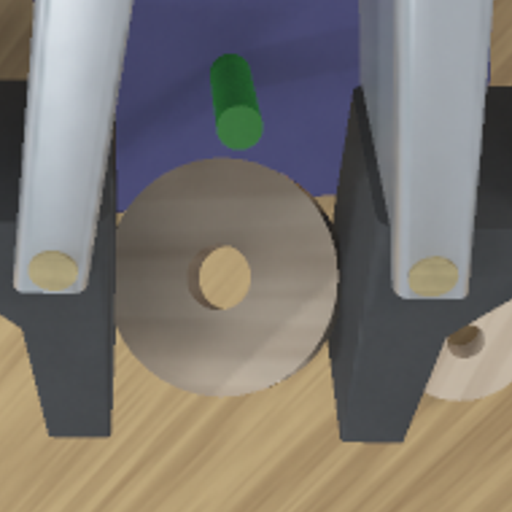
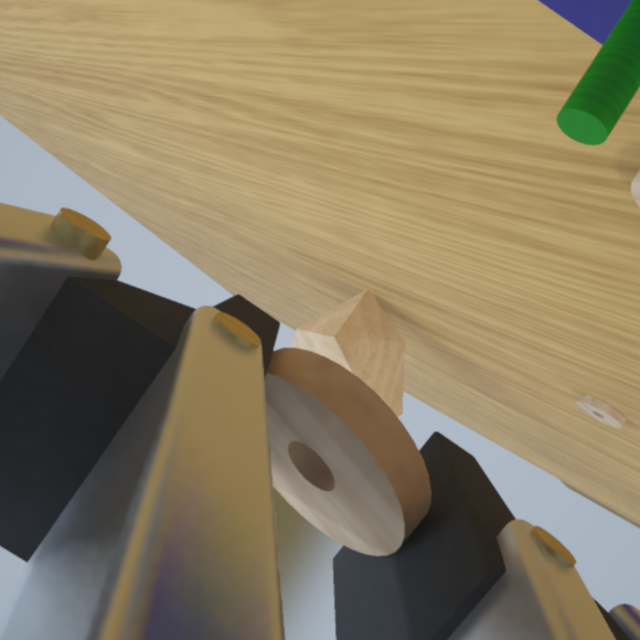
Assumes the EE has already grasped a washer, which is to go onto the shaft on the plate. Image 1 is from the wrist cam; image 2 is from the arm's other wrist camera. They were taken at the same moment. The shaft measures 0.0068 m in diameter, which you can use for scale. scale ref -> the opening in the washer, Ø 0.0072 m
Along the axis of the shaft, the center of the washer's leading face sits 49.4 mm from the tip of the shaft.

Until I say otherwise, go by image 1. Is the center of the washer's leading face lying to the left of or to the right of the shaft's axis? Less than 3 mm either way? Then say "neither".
left
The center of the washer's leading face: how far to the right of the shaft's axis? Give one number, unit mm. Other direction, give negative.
-4.1
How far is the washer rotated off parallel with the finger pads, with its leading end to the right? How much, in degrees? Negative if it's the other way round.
18
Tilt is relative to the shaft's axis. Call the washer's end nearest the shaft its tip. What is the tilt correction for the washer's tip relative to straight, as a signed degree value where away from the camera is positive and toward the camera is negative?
-28°
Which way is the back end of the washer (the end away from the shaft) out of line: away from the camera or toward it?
Toward it
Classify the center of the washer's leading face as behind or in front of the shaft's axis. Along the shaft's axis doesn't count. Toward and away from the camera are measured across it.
behind
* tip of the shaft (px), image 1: (239, 128)
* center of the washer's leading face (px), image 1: (230, 277)
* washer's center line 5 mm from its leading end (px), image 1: (218, 277)
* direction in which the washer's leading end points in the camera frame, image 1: [0.32, 0.00, 0.95]
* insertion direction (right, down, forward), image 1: [0.02, -0.44, 0.90]
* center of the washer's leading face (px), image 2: (339, 438)
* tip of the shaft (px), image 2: (581, 127)
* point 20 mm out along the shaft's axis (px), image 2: (499, 255)
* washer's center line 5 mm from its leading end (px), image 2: (312, 465)
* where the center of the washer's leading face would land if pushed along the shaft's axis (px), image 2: (552, 112)
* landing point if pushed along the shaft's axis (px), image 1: (212, 136)
